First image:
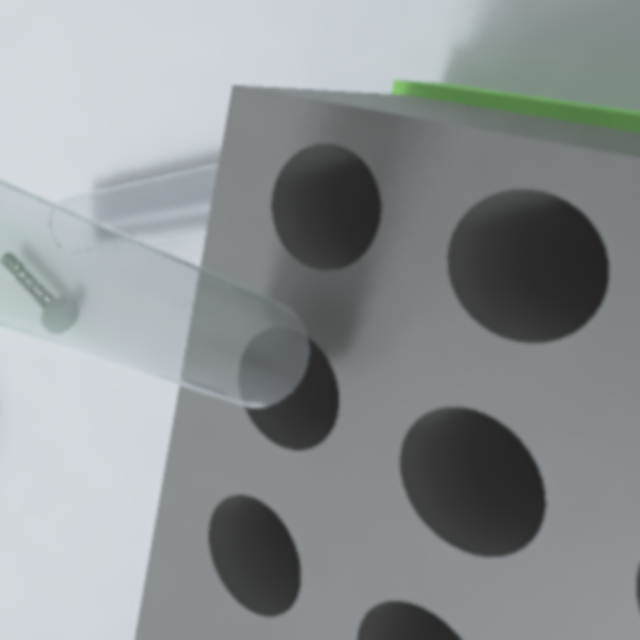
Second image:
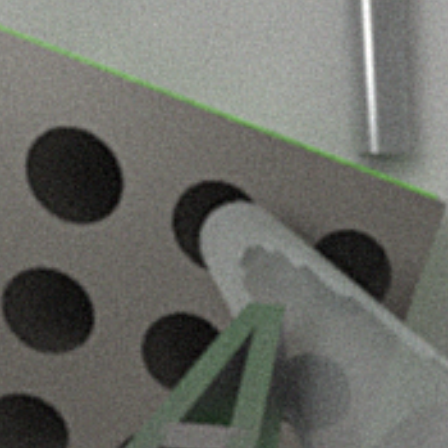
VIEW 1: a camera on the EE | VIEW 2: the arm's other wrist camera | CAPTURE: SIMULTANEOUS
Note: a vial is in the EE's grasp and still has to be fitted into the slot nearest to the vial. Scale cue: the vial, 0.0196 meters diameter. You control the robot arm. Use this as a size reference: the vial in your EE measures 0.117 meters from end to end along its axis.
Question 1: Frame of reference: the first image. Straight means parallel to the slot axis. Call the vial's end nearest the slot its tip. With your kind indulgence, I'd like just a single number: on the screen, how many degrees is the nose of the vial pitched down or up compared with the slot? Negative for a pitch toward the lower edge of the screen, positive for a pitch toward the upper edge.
-17°
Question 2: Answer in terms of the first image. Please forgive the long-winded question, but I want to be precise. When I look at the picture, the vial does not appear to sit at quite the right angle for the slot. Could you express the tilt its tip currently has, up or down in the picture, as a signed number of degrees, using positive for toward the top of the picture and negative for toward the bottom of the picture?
-17°
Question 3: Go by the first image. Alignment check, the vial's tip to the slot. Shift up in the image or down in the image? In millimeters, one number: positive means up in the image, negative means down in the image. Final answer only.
-7
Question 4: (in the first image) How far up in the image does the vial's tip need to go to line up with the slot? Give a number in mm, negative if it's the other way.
-7
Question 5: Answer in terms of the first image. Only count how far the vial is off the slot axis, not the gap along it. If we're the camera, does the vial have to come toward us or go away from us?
away from us
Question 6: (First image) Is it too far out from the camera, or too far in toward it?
Too far in toward the camera, 5 mm.
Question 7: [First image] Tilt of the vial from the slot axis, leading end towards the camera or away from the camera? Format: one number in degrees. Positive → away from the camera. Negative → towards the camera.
11
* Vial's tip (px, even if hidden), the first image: [261, 353]
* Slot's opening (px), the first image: [286, 388]
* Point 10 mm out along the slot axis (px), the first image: [248, 394]
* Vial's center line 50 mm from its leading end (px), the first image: [70, 280]
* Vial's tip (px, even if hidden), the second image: [242, 243]
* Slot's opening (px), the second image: [218, 227]
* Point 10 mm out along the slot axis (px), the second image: [209, 228]
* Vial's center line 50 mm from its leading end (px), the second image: [287, 299]
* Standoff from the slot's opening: 10 mm
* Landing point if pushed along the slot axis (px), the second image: [249, 241]
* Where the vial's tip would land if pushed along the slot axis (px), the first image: [297, 348]
